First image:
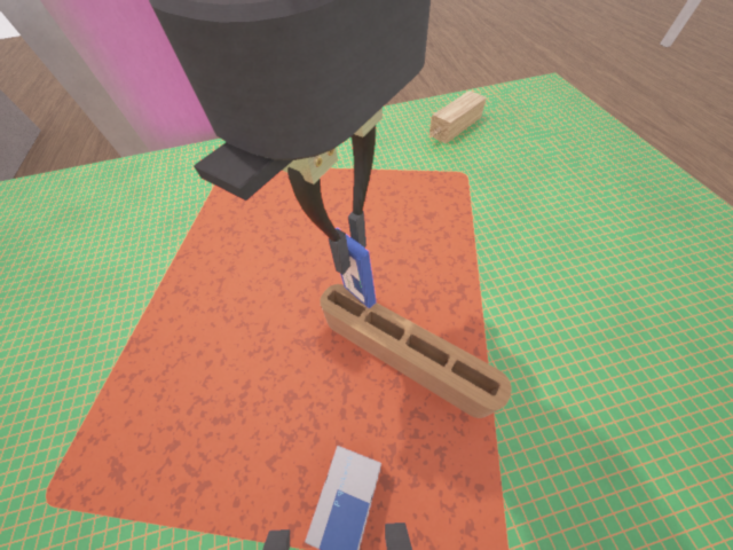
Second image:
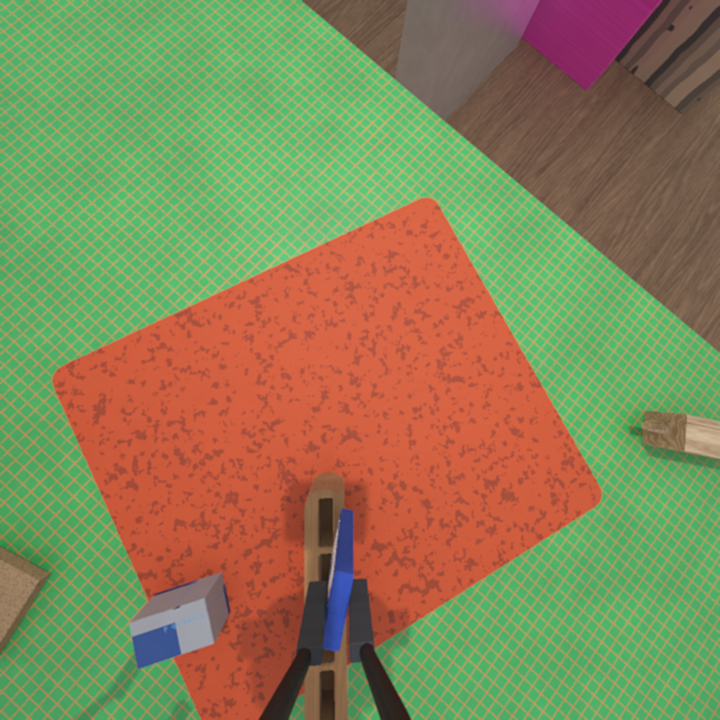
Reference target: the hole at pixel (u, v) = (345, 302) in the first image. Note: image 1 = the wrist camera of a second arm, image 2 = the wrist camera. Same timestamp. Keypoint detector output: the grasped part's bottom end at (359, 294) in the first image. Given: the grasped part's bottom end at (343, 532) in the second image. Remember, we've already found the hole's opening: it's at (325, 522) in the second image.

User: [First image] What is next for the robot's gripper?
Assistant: Swing the grasped part's back end 3° right, pivoting on its leading end. Twist it 13° counterclockwise, as seen from its back end. Shift the grasped part 12.9 mm left and 4.8 mm toward the camera. Then push it straight in.
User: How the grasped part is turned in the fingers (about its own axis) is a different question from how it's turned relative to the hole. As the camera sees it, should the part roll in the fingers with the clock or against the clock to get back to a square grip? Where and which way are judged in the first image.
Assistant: against the clock
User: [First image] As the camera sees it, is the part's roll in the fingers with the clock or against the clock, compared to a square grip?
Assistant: with the clock
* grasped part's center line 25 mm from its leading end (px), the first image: (356, 278)
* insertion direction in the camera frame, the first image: [0.06, 0.55, 0.84]
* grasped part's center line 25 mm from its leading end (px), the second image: (341, 552)
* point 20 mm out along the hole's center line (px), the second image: (323, 538)
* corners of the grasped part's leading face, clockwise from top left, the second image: (342, 509), (352, 511), (343, 556), (333, 554)
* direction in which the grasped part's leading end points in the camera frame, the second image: [-0.02, 0.14, 0.99]
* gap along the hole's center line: 2.0 mm
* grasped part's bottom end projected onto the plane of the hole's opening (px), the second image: (343, 530)
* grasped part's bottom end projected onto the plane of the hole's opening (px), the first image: (360, 295)
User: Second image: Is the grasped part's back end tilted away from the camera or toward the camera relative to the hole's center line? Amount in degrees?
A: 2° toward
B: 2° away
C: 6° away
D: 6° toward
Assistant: A
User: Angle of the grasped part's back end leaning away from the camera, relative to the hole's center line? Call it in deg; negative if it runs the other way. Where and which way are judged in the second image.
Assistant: -2
